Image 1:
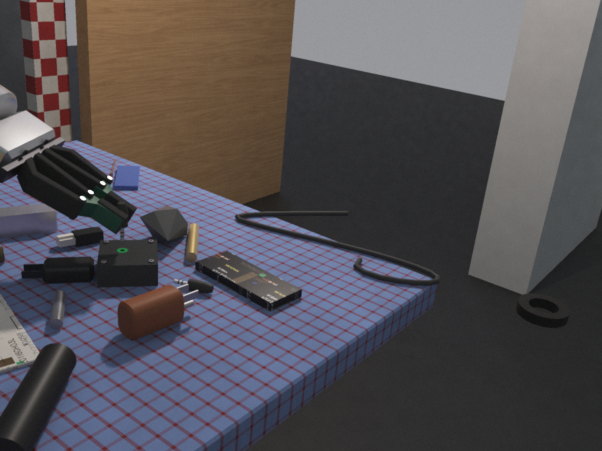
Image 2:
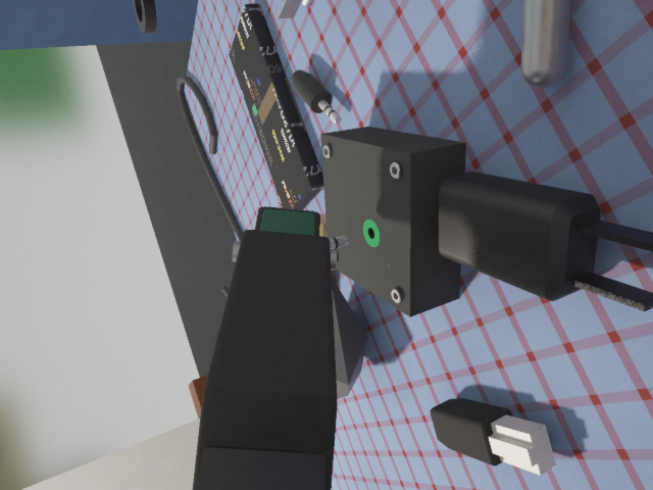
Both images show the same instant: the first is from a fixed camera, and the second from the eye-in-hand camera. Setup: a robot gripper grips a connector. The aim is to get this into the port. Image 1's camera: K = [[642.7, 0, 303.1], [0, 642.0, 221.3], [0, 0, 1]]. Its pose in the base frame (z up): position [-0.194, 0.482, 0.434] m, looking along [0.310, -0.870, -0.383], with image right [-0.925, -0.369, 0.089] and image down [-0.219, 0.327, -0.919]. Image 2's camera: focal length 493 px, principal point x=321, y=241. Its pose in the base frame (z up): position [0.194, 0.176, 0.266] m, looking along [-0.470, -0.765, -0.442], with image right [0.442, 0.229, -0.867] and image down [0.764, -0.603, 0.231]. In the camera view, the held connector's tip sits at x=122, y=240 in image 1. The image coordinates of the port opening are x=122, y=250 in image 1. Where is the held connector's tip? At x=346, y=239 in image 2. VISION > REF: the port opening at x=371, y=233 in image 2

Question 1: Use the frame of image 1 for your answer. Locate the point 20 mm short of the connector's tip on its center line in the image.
x=121, y=219
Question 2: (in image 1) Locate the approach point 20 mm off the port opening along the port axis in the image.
x=122, y=229
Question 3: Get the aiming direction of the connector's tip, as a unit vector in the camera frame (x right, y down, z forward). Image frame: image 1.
[-0.09, 0.92, 0.39]
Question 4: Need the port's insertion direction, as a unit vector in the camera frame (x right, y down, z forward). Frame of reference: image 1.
[-0.09, 0.92, 0.38]
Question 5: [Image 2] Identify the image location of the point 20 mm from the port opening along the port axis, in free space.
x=318, y=247
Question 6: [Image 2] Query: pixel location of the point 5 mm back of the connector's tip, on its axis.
x=333, y=243
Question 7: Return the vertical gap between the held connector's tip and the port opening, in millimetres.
10 mm
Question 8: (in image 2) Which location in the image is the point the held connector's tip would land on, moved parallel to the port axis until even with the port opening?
x=371, y=233
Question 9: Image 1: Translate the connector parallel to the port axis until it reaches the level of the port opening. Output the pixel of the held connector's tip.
x=122, y=250
